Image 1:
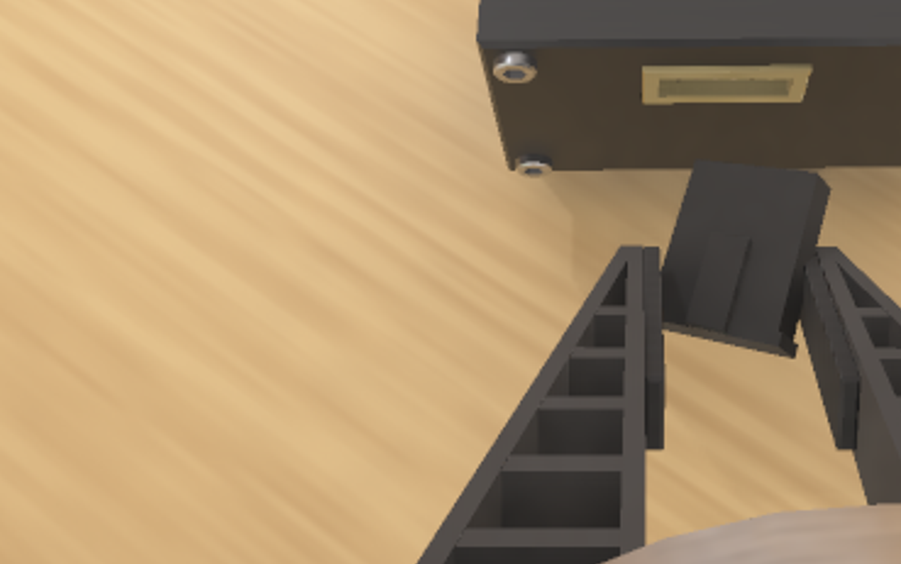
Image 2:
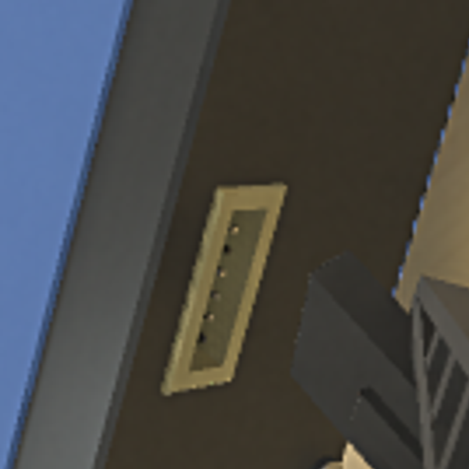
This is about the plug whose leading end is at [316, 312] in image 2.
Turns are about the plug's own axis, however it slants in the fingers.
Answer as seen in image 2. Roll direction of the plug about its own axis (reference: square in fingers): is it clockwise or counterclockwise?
counterclockwise

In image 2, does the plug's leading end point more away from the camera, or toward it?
away

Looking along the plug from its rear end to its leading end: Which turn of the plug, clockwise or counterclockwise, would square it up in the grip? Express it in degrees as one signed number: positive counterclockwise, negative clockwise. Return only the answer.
-30

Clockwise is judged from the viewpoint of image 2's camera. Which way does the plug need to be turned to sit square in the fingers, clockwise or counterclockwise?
clockwise
